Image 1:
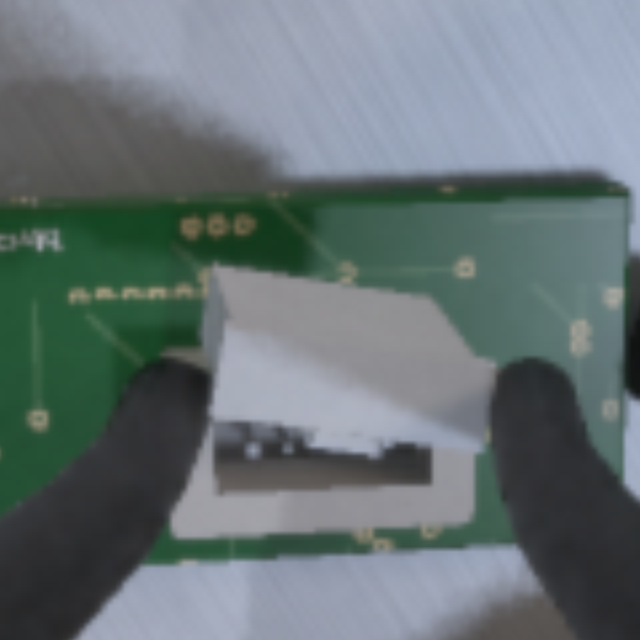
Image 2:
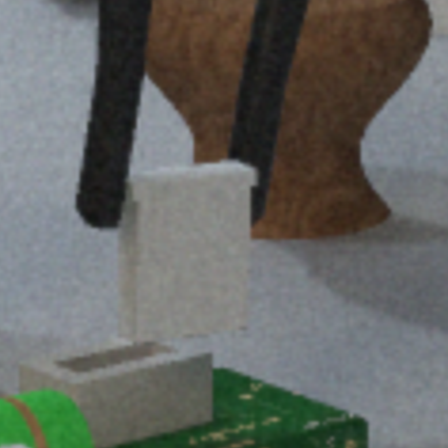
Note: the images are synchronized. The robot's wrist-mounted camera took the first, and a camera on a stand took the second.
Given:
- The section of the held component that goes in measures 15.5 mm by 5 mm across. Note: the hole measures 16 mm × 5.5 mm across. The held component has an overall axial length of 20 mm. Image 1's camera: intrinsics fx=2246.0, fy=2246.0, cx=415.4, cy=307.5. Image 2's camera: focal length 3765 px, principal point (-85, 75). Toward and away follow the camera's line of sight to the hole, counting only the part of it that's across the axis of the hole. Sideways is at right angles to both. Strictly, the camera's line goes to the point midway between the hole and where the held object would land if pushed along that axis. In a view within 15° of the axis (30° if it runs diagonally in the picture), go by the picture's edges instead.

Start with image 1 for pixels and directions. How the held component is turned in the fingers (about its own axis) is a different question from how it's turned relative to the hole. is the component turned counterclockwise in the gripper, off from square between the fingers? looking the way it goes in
no
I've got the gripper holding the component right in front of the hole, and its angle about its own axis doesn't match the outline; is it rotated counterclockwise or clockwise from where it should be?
It's rotated 11° clockwise from where it should be.
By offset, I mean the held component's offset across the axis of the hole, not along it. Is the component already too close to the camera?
Yes
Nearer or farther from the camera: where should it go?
farther
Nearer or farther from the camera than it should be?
nearer
